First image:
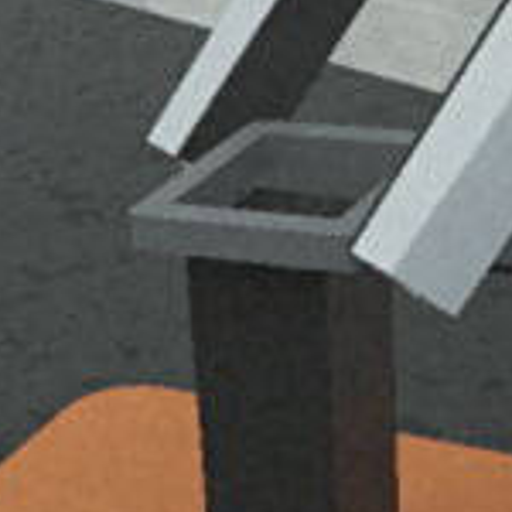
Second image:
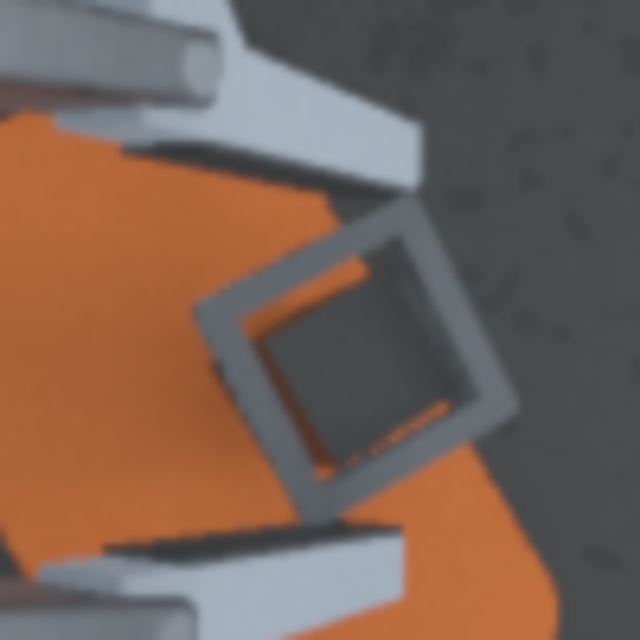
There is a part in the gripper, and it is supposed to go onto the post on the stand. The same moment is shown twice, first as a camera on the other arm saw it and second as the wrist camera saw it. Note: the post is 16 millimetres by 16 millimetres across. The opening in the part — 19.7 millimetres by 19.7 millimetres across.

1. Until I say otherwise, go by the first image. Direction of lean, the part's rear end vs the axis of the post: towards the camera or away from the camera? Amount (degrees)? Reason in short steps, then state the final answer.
If it were straight, the part would be seen about 66° from end-on
It's seen about 67° from end-on
Its rear end leans 67 - 66 = 1° away from the camera, so its leading end points towards the camera
So: Away, 1°
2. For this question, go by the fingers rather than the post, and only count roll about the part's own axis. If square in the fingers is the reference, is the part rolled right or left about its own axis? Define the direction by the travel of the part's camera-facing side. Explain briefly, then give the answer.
Across its leading end, its midline runs from [198, 199] to [418, 220]
Square in the fingers, that would run from [243, 177] to [373, 246]
So it's rolled about 30° right
So: Right
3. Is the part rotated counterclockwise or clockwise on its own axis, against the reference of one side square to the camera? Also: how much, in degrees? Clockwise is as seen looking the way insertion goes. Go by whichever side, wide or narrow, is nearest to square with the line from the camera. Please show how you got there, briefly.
Across its leading end, its midline runs from [198, 199] to [418, 220]
Square to the camera, that would run from [178, 227] to [430, 192]
So it's rolled about 32° clockwise
So: Clockwise, 32°
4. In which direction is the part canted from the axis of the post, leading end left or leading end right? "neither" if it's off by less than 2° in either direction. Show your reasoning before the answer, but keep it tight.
Leading end at [305, 209]
10 mm back along its center line: [292, 121]
If it were straight, that would be at [300, 121]
The difference has a component of 7.8 px left
At about 9.74 px/mm, that's 7.8 / 9.74 = 0.8 mm
Its rear end leans asin(0.8 / 10) = 5° that way, so its leading end points right
So: Right
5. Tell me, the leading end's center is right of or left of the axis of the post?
Right
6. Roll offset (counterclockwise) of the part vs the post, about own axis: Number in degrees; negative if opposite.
-3
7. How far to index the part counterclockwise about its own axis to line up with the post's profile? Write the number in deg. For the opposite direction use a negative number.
3
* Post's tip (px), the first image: [288, 224]
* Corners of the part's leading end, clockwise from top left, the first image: [129, 250], [259, 153], [471, 171], [358, 276]
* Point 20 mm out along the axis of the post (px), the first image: [279, 44]
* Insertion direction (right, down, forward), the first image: [0.02, 0.93, 0.37]
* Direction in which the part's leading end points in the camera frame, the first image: [0.10, 0.93, 0.35]
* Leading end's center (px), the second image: [351, 359]
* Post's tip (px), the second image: [363, 367]
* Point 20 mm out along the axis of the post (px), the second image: [408, 358]
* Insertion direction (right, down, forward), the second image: [-0.33, 0.05, 0.94]
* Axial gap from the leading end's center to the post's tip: 1.5 mm
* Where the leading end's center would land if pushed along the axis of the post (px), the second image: [349, 360]
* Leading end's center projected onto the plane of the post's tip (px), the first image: [305, 222]
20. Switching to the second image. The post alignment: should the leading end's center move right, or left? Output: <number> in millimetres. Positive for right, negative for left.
1.6
